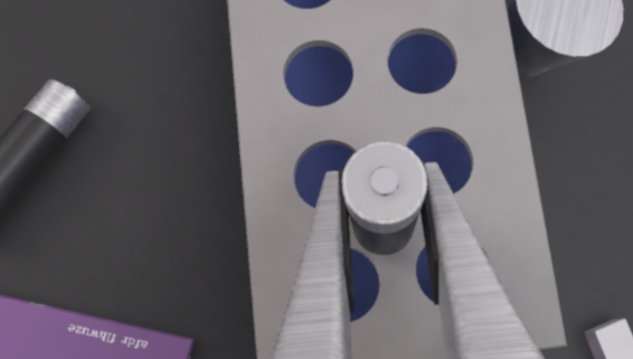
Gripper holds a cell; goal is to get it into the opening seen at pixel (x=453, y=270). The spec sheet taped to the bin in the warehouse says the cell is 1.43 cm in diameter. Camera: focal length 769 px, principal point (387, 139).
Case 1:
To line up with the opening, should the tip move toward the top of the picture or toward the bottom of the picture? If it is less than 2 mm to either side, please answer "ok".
down
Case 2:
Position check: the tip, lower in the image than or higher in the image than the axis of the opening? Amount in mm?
10.5 mm higher
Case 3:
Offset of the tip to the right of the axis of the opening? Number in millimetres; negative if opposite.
-15.8
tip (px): (383, 224)
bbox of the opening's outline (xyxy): [415, 232, 490, 308]
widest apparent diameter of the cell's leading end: 62 px
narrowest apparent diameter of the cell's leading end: 61 px
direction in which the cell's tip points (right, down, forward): [-0.01, 0.25, 0.97]
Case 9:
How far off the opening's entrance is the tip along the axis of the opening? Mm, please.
Can't tell exactly when looking along the axis: probably 0 to 12 mm. A look from the side would settle it.
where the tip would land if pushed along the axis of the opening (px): (383, 224)
